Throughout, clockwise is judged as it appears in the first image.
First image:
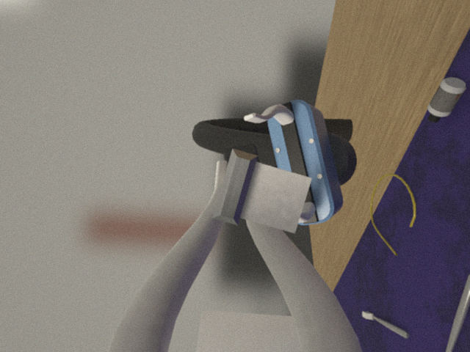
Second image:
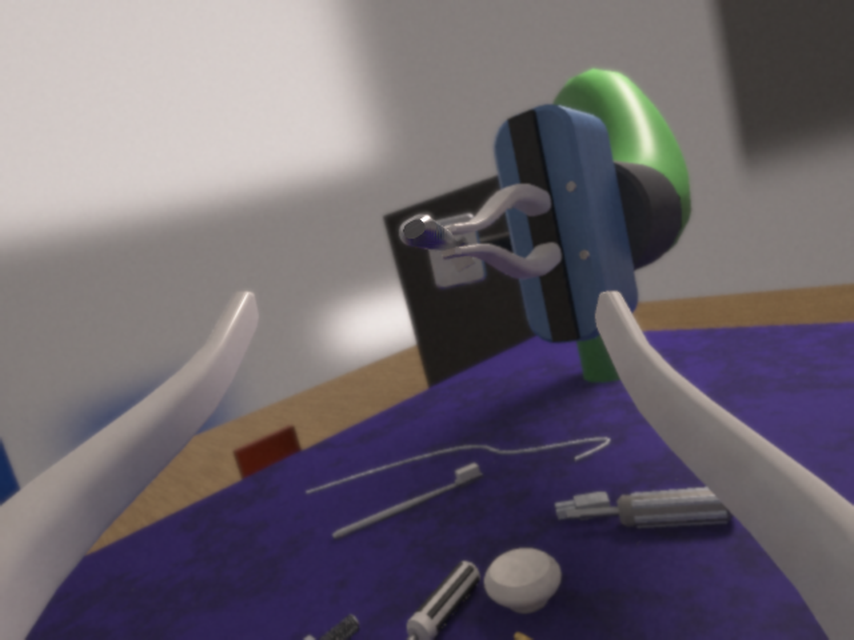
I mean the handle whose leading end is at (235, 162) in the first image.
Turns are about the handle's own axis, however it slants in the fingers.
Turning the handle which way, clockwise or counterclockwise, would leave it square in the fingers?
Counterclockwise
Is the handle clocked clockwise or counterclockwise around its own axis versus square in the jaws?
Clockwise
